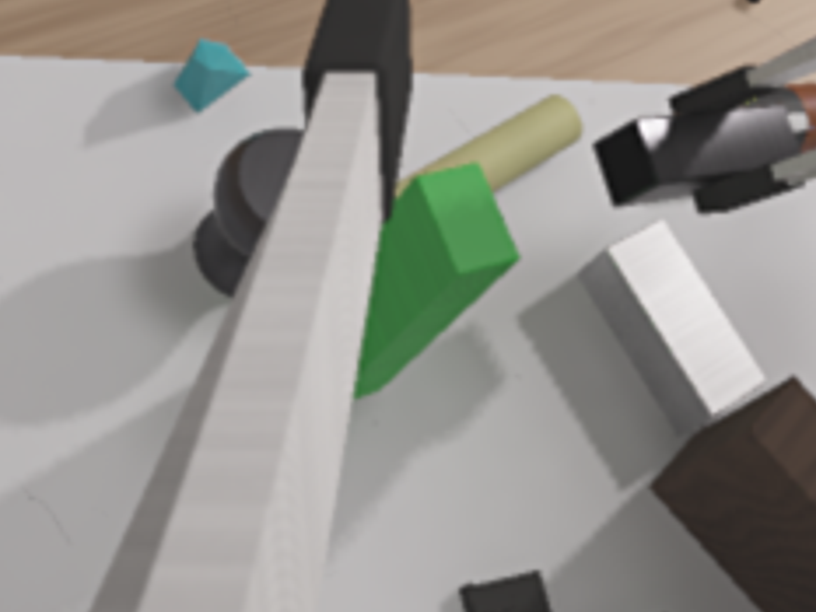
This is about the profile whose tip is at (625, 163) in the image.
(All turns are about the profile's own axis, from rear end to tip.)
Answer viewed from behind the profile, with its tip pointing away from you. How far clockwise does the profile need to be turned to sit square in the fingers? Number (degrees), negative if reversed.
-4
